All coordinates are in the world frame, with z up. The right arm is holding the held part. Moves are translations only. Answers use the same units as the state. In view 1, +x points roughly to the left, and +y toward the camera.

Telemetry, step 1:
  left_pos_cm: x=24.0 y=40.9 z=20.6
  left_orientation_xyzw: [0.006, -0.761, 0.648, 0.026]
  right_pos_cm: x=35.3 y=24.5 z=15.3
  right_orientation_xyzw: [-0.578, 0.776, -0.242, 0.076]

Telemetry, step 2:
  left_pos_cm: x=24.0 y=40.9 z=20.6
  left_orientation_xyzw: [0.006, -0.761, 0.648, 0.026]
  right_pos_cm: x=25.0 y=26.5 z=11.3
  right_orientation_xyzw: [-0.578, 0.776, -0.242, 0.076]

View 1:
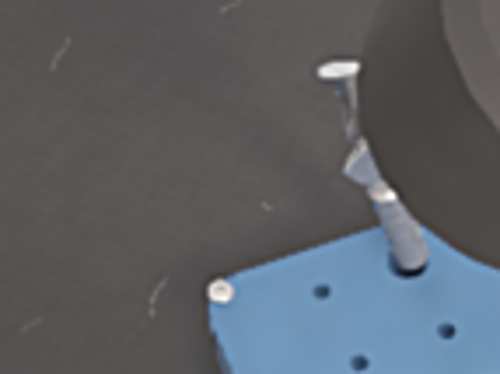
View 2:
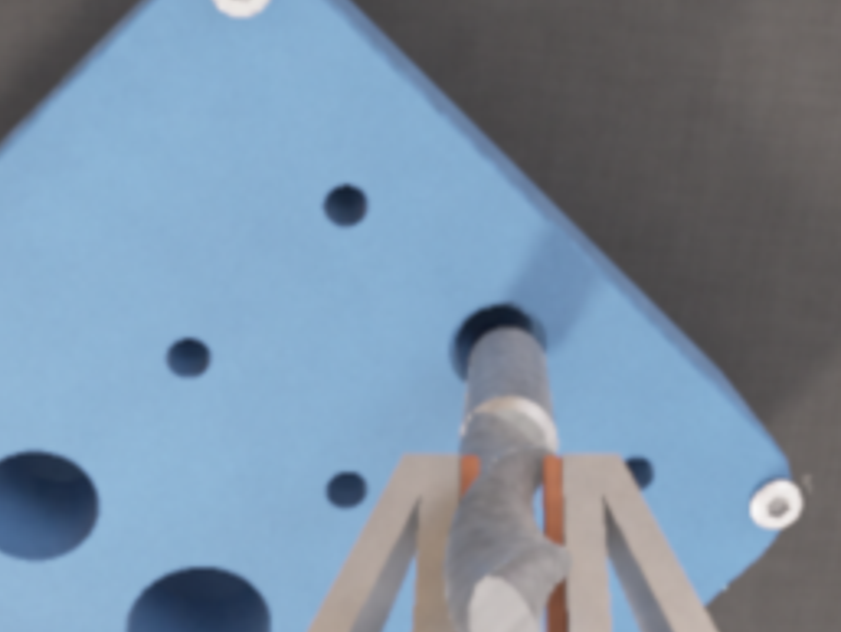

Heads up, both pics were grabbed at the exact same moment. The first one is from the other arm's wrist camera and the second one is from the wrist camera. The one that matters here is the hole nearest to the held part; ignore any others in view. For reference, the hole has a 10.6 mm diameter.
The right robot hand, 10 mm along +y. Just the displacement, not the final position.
x=0.0 y=1.0 z=0.0

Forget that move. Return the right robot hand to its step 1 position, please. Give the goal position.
x=35.3 y=24.5 z=15.3

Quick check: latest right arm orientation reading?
[-0.578, 0.776, -0.242, 0.076]
